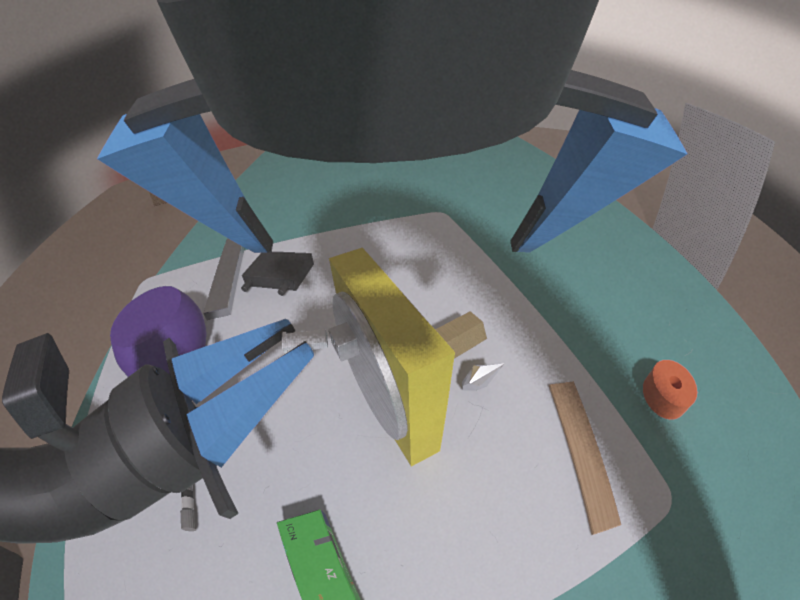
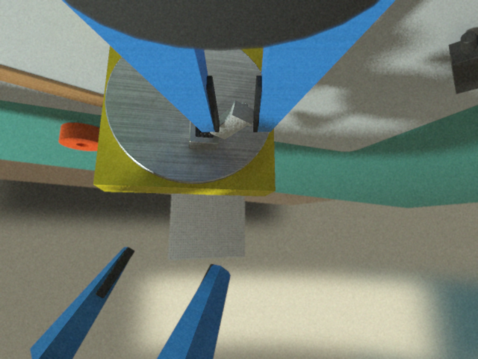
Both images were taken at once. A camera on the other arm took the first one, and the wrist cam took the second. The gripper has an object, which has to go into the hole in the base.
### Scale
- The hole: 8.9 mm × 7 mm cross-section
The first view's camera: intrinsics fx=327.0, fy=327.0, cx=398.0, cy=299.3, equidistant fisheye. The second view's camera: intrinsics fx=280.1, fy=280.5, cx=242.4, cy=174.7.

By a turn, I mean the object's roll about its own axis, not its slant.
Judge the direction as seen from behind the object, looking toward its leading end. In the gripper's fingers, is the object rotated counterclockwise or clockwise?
Clockwise

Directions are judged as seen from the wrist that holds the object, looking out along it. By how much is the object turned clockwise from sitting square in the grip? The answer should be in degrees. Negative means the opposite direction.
12.5

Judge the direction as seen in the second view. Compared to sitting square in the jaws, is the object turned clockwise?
Yes
